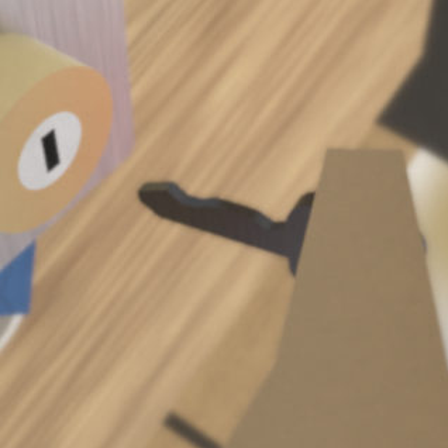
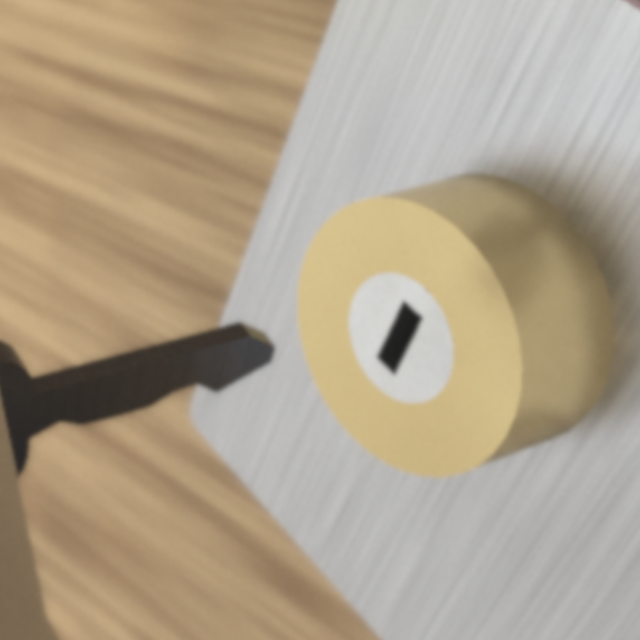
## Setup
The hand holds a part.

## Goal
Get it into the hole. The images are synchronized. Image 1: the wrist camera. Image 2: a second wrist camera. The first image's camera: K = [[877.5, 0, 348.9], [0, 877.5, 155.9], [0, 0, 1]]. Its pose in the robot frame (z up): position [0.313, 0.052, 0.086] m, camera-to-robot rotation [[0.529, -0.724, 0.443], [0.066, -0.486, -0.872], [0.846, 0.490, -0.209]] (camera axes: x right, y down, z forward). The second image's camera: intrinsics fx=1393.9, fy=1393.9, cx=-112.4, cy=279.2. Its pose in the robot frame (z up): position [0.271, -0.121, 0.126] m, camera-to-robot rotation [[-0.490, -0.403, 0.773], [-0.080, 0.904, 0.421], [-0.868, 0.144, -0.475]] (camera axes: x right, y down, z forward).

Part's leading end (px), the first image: (141, 191)
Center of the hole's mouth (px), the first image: (50, 151)
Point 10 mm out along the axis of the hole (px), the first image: (103, 180)
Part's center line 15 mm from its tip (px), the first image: (232, 219)
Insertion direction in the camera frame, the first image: [-0.86, -0.43, 0.27]
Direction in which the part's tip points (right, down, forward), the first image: [-0.93, -0.26, 0.28]
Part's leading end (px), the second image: (268, 347)
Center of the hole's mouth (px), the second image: (399, 338)
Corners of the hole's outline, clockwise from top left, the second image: (403, 299), (424, 317), (395, 376), (376, 357)
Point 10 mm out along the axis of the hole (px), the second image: (321, 363)
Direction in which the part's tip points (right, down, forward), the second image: [0.94, -0.23, 0.24]
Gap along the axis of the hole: 14.9 mm
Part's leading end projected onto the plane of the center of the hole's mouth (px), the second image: (387, 311)
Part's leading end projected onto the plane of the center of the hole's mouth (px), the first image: (63, 148)
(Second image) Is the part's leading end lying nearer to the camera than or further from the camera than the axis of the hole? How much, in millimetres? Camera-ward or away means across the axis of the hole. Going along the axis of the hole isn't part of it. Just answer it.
0.3 mm further
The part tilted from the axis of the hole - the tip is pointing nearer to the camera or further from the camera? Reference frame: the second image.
Nearer
